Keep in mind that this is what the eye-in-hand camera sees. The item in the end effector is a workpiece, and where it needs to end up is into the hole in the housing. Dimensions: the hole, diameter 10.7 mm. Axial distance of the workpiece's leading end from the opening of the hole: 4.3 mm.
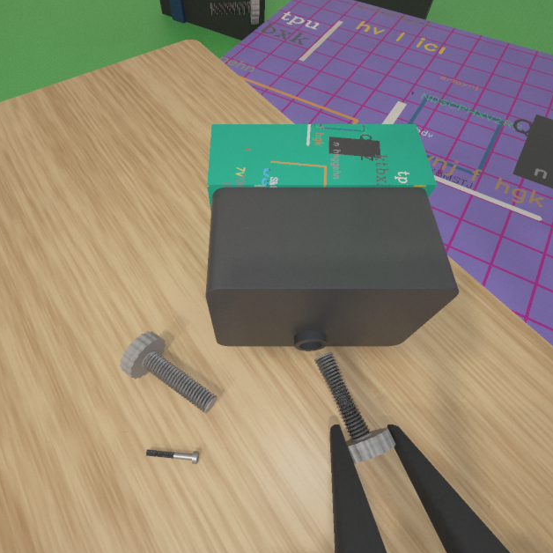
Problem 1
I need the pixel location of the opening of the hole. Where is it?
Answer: [310, 345]

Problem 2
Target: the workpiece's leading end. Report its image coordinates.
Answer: [323, 356]

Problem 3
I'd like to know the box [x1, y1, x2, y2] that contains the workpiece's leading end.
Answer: [313, 352, 332, 360]

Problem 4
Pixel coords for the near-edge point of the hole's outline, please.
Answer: [310, 342]

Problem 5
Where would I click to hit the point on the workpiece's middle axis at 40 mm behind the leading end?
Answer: [362, 438]

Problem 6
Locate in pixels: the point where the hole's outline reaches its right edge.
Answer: [321, 345]

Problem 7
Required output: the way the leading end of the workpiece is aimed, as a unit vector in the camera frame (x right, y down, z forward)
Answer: [-0.36, -0.88, 0.32]

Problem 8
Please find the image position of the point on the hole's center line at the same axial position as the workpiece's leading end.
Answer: [311, 354]

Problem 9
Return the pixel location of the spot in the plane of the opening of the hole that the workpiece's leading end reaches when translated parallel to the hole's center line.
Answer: [322, 347]

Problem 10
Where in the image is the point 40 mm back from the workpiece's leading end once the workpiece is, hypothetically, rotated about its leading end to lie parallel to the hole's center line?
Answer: [332, 444]

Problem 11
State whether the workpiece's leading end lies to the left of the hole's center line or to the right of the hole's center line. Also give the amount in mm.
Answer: right, 5.4 mm

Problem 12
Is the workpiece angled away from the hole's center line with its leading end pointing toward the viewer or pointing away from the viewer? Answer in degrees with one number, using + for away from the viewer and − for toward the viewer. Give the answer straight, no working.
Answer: -11

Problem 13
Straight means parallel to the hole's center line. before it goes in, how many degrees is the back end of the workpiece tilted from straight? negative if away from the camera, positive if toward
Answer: -11°

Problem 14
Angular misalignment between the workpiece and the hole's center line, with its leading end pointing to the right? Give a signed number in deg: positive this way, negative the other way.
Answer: -19

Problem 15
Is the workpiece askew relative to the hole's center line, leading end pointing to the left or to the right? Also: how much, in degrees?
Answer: left, 19°

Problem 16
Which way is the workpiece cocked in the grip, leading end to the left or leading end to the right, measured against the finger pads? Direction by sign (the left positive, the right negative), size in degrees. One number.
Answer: 21

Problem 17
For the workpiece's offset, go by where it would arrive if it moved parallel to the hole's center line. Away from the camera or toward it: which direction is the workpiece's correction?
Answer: Toward the camera.

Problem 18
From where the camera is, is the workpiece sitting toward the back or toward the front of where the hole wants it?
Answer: back
